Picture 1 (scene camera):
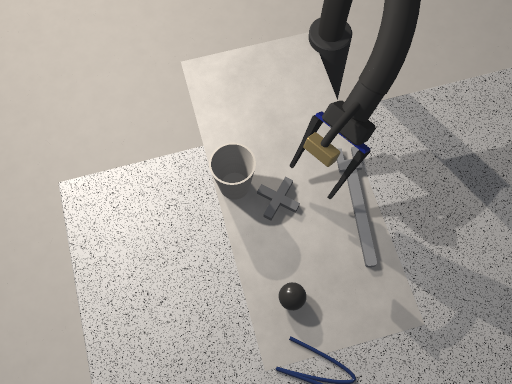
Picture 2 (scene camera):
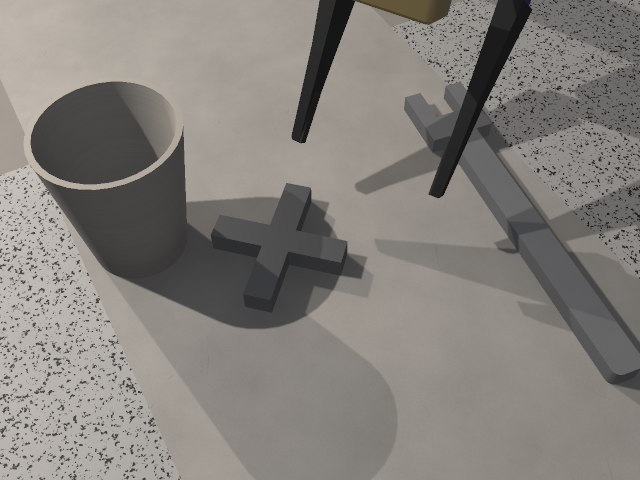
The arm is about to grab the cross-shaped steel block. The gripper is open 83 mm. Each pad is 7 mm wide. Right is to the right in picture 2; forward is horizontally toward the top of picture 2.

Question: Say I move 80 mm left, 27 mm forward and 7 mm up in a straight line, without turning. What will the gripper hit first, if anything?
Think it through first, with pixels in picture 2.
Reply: Path of the gripper's tip: [364, 167] to [229, 127]
Height above the table: 43 mm to 50 mm
Nothing is in the way.
Answer: Nothing
